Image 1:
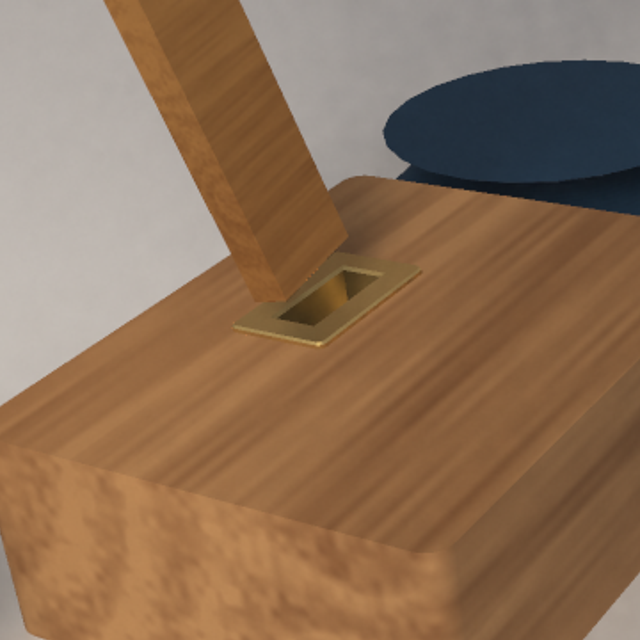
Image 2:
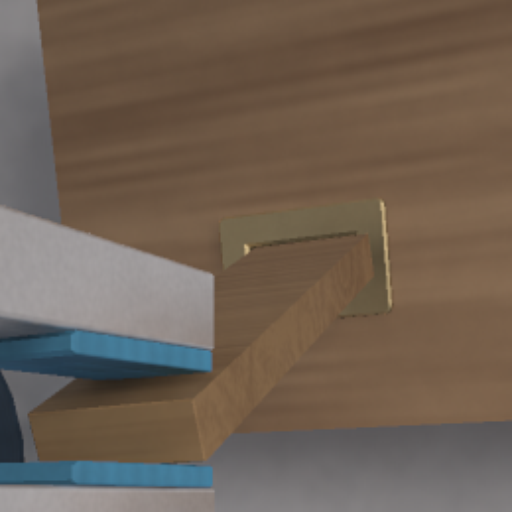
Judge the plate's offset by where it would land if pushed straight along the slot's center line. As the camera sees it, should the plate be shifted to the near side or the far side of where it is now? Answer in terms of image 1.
the far side
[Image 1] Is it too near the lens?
Yes
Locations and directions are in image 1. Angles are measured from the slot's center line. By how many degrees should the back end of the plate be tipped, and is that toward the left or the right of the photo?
15.8°, toward the right.
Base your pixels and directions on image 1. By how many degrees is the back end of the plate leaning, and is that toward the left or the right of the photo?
15.8°, toward the left.
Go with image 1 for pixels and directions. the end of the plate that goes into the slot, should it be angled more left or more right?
left
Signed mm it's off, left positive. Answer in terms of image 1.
3.6 mm
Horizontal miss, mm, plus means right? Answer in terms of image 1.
-3.6 mm
